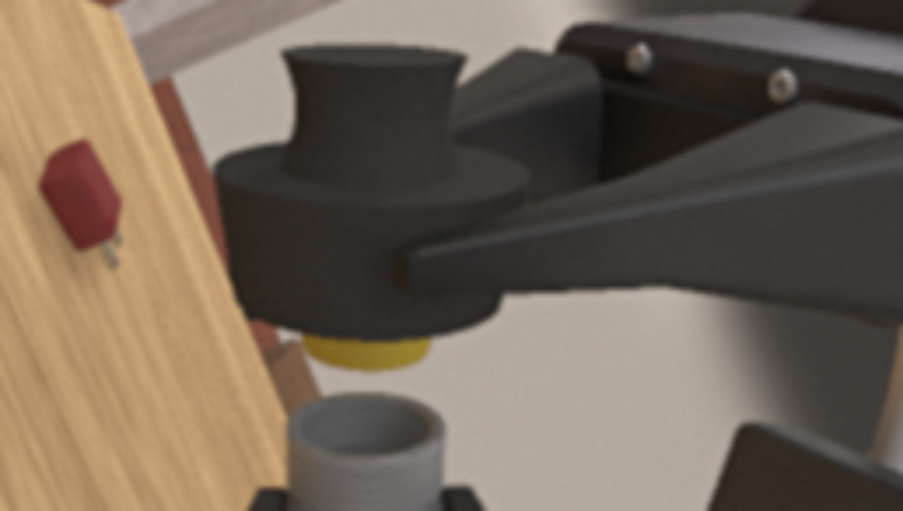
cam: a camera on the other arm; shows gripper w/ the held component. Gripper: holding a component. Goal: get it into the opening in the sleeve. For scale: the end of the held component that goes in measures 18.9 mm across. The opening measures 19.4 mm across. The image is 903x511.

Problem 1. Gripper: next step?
Move the component 3.3 mm toward the camera. Then slide it straight in.
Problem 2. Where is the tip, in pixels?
[366, 348]
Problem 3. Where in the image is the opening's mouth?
[365, 423]
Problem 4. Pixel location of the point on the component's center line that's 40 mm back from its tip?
[373, 71]
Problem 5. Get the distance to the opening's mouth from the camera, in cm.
16.1 cm
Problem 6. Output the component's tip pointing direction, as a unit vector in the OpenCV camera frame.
[-0.02, 0.97, 0.23]
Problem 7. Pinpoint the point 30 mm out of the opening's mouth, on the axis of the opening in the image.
[368, 224]
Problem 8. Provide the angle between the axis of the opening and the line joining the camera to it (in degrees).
63.9°
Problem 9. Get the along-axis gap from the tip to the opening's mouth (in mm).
10.6 mm
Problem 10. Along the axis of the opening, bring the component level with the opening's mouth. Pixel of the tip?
[365, 413]
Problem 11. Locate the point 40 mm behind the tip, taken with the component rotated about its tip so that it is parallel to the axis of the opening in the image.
[368, 71]
